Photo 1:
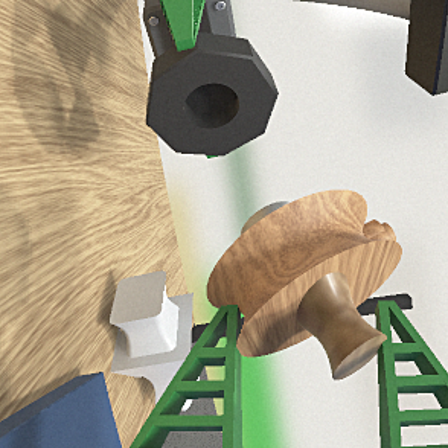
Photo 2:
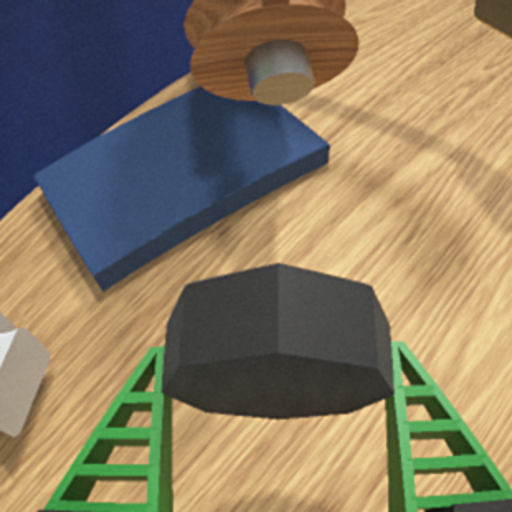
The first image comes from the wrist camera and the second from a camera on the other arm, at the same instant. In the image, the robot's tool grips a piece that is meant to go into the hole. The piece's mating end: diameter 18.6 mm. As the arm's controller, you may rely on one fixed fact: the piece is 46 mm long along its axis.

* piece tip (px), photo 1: (268, 223)
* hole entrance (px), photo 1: (211, 106)
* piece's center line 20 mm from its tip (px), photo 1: (305, 278)
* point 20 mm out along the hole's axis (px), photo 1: (215, 135)
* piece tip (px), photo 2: (283, 89)
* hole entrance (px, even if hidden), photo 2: (281, 318)
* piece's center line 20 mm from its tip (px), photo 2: (270, 38)
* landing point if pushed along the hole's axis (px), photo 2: (285, 297)
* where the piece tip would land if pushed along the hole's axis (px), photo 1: (239, 99)
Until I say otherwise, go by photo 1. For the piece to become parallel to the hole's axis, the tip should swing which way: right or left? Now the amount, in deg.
19° right
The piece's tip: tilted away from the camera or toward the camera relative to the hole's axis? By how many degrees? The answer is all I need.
11° toward
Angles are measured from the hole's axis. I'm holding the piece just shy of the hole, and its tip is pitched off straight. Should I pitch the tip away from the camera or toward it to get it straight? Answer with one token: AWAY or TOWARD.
AWAY
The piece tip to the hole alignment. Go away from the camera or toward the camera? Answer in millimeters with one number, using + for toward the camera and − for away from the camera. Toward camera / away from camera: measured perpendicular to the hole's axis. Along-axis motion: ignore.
-1
